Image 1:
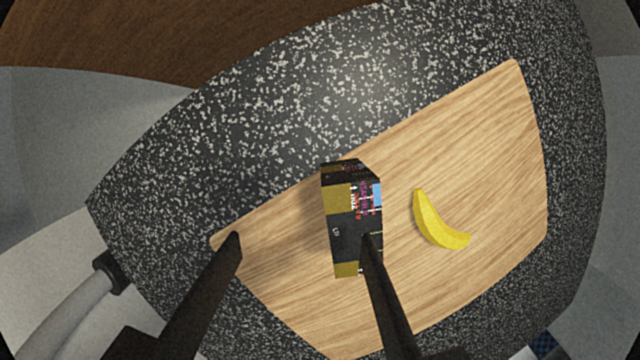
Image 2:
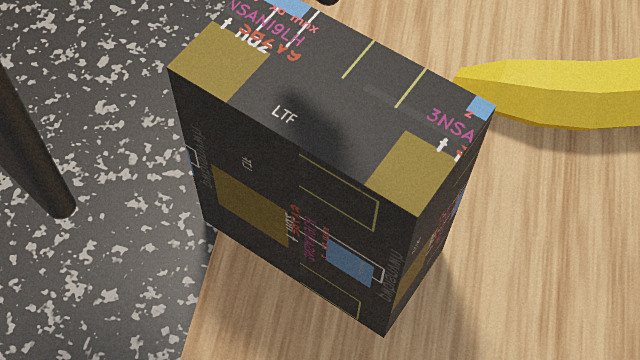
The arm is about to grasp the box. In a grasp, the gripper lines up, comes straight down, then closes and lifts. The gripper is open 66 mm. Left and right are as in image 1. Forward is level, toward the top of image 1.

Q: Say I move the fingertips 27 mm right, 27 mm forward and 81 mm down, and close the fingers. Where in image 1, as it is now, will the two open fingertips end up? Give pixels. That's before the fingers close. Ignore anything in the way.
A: (298, 168) and (375, 169)

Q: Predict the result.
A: It's held firmly, and lifts cleanly.
